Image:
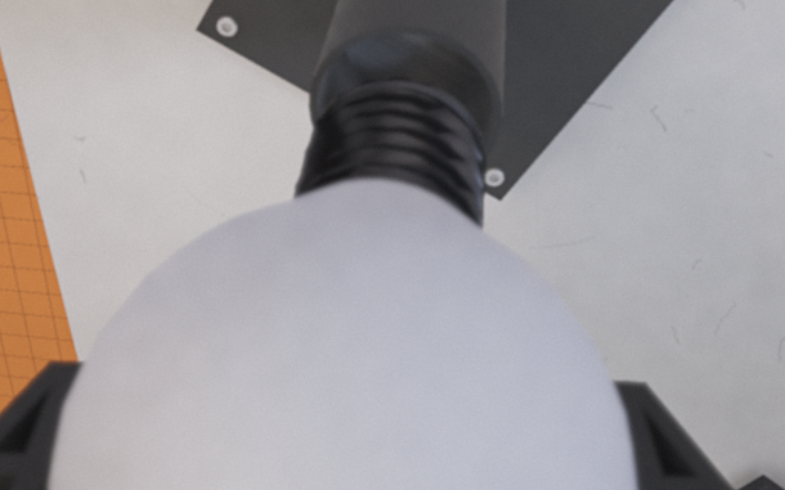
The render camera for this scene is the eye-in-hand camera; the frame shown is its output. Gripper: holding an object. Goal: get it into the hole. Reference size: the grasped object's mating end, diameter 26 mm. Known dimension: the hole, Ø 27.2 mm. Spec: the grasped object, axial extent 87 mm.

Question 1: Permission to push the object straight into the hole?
Yes. It's lined up and straight, so slide it straight in.
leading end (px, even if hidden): [398, 150]
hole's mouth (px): [404, 112]
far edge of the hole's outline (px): [392, 183]
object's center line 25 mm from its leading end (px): [380, 260]
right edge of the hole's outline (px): [492, 127]
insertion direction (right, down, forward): [0.12, -0.53, 0.84]
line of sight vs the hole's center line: 32°
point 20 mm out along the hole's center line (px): [390, 189]
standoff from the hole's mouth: 10.1 mm
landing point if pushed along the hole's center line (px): [404, 113]
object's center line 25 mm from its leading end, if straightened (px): [378, 261]
